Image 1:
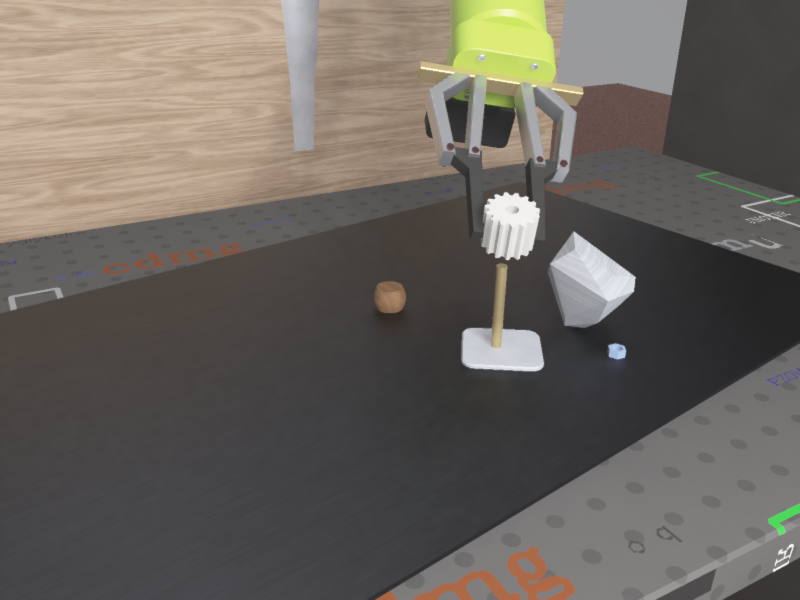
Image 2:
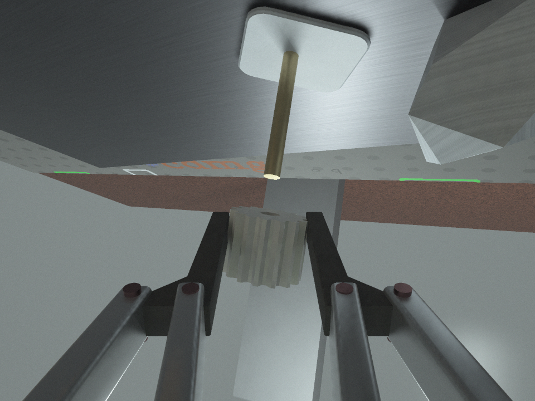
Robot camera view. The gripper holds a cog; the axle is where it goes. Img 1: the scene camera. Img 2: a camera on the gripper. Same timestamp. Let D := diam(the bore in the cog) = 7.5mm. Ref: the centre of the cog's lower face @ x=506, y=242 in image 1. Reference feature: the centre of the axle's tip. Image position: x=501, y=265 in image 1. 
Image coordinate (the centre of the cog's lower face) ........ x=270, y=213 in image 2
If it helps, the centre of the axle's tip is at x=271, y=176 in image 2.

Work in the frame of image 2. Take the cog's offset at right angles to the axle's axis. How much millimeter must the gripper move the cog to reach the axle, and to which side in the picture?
2 mm to the left
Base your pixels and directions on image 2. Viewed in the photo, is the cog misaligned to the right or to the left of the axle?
Right
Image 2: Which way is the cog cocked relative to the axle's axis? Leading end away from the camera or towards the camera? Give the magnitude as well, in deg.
20° towards
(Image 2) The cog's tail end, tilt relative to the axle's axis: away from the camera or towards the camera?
Away
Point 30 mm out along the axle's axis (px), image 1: x=505, y=216
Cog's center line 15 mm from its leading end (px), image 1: x=510, y=221
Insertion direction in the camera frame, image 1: [-0.01, 0.90, 0.45]
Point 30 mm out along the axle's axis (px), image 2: x=259, y=254
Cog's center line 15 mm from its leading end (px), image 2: x=264, y=252
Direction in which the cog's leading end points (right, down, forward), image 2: [0.14, -0.98, -0.12]
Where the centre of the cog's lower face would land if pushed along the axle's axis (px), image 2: x=275, y=177
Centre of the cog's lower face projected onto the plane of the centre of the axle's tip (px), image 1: x=504, y=265
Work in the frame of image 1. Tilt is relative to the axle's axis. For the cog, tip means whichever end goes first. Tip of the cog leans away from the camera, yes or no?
Yes
